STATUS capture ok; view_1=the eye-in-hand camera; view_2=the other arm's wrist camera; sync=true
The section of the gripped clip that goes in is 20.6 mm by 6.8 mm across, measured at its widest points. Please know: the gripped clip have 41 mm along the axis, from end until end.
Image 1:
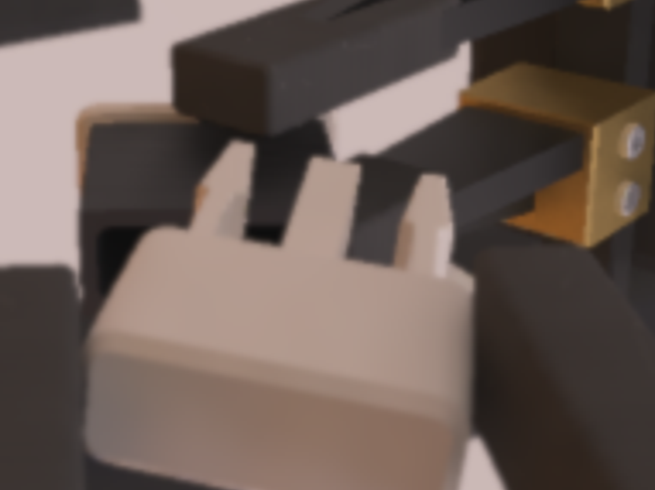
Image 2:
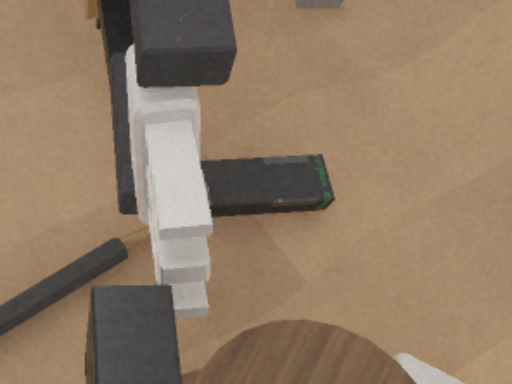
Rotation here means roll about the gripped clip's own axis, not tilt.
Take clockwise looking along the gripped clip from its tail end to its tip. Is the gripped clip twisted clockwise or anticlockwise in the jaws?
Clockwise
